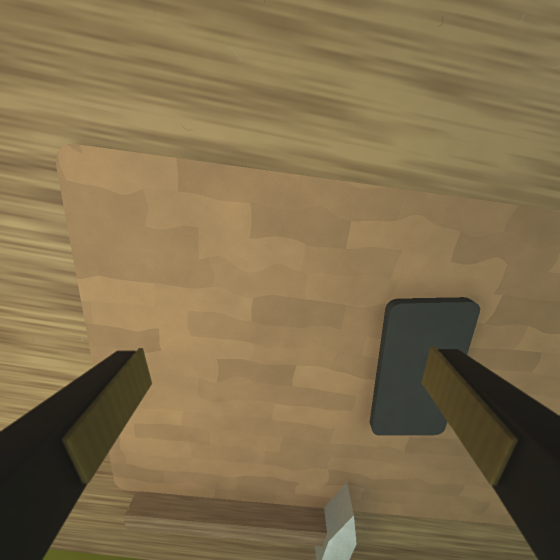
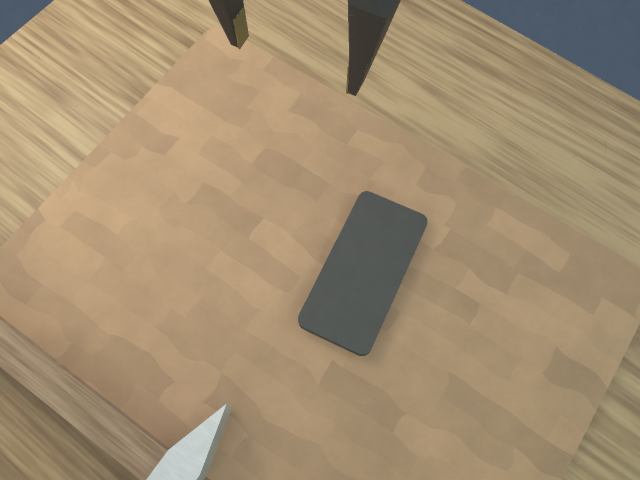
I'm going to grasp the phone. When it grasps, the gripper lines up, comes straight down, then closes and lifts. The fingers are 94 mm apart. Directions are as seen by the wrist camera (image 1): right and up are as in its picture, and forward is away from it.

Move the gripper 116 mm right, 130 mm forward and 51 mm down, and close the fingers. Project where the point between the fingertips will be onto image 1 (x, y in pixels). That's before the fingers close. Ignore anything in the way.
[418, 374]

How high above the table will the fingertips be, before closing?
4 mm

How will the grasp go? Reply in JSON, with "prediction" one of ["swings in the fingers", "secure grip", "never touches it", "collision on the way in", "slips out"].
{"prediction": "secure grip"}
